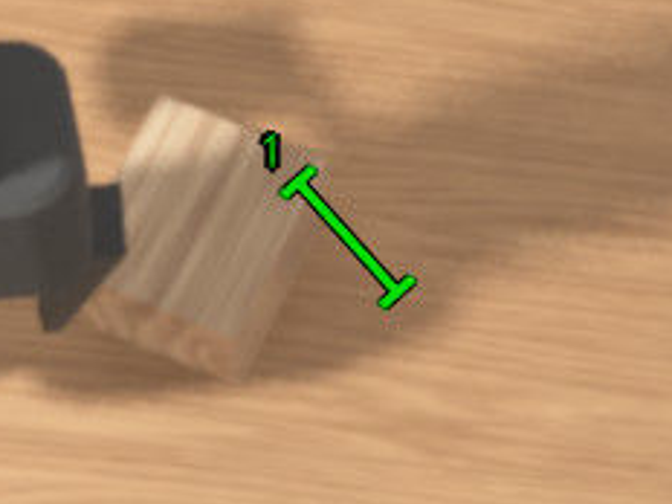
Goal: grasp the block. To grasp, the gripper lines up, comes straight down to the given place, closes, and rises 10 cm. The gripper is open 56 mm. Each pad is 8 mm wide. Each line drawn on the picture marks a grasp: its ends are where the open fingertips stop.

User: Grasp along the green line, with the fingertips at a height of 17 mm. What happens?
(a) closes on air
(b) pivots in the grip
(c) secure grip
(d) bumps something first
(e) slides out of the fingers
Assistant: d
